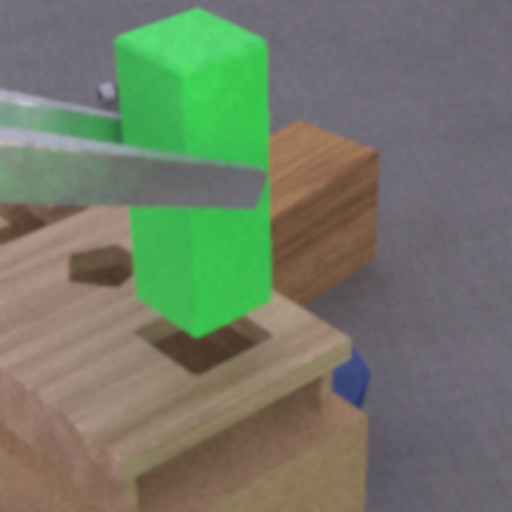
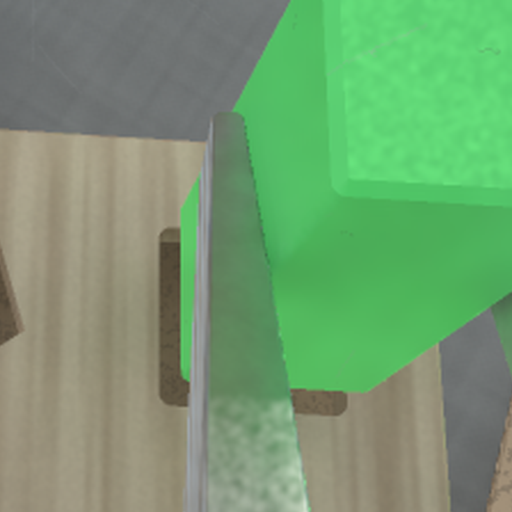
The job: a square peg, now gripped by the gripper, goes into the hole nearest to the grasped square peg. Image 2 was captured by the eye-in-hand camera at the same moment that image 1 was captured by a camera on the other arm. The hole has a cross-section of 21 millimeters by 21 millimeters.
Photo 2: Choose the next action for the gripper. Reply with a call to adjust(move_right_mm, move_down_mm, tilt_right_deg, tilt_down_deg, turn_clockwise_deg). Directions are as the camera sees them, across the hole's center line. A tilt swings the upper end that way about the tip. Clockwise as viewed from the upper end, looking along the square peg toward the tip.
adjust(-0.4, 0.2, 0, 0, 0)
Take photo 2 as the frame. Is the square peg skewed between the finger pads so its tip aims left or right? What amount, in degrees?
1 degree left
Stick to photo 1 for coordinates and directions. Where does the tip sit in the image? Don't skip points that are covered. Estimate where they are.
(204, 301)
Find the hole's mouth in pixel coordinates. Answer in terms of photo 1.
(203, 333)
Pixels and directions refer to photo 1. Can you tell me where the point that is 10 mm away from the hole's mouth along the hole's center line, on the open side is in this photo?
(201, 293)
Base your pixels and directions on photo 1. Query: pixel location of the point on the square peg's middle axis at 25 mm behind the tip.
(198, 193)
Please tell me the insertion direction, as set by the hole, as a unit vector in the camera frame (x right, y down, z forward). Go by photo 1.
[0.01, 0.79, 0.62]
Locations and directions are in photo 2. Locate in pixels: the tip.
(272, 297)
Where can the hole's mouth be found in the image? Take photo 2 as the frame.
(251, 319)
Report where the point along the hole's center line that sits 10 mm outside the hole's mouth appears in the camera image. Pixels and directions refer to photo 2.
(273, 294)
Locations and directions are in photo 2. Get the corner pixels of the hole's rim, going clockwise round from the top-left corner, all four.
(158, 226), (339, 237), (347, 417), (158, 405)
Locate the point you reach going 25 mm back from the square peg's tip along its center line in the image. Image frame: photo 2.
(339, 219)
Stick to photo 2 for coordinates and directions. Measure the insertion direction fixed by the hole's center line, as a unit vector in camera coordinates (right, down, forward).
[-0.02, 0.35, 0.94]
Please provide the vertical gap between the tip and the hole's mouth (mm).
8.1
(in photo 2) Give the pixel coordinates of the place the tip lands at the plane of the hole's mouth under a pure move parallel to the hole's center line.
(254, 317)
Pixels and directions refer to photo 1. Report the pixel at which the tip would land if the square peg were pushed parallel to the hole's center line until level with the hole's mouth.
(205, 334)
